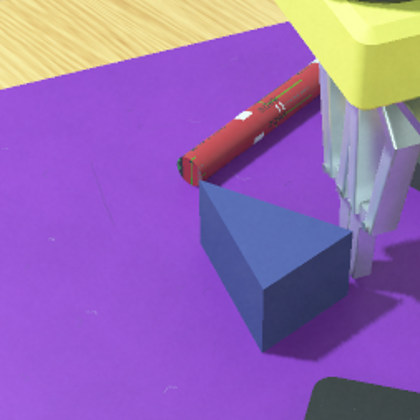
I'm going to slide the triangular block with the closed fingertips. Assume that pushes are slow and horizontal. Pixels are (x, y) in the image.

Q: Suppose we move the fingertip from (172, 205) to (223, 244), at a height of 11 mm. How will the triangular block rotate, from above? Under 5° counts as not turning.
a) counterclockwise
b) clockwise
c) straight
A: c
